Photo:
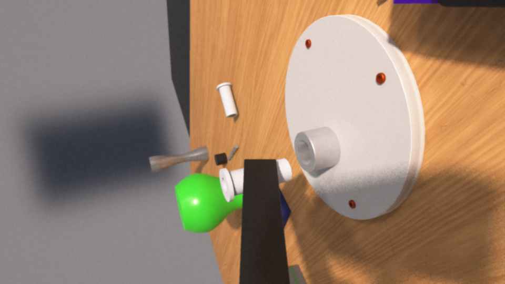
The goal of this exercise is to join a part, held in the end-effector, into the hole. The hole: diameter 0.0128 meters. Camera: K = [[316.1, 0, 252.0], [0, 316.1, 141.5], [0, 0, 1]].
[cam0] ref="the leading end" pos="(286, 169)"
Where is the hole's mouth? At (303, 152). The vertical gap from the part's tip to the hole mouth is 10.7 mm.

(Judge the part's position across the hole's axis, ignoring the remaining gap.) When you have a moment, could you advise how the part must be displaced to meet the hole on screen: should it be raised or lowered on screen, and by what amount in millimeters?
Raised, 6.3 mm

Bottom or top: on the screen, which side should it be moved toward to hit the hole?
top
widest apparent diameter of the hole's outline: 25 px
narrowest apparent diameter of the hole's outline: 12 px
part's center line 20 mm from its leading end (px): (248, 179)
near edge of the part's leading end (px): (290, 168)
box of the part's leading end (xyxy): [280, 158, 291, 181]
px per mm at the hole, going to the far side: 0.9
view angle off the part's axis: 66.5°
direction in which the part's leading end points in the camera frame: [0.93, -0.20, 0.32]
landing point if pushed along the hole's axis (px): (305, 164)
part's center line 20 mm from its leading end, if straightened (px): (248, 179)
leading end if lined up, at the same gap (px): (284, 156)
